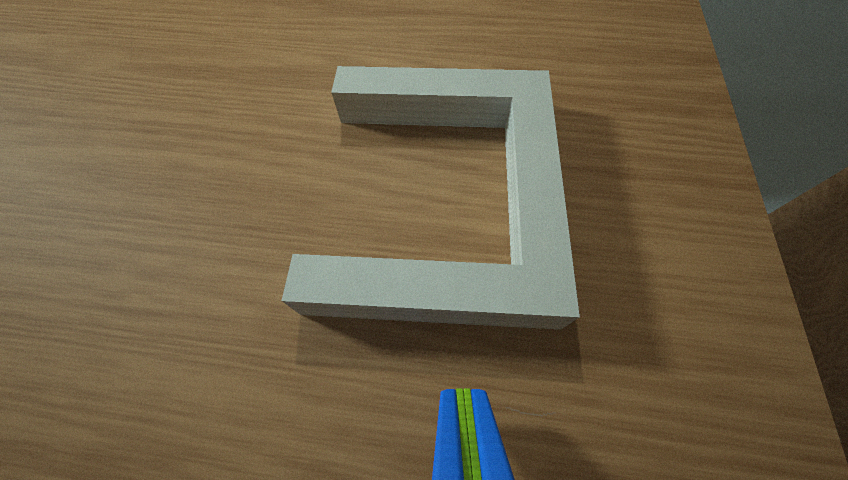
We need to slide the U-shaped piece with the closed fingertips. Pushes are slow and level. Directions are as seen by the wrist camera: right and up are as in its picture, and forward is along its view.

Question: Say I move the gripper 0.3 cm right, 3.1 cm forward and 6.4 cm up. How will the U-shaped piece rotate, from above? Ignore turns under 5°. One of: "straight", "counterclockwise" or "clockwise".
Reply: straight

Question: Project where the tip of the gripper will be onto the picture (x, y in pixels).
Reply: (463, 214)
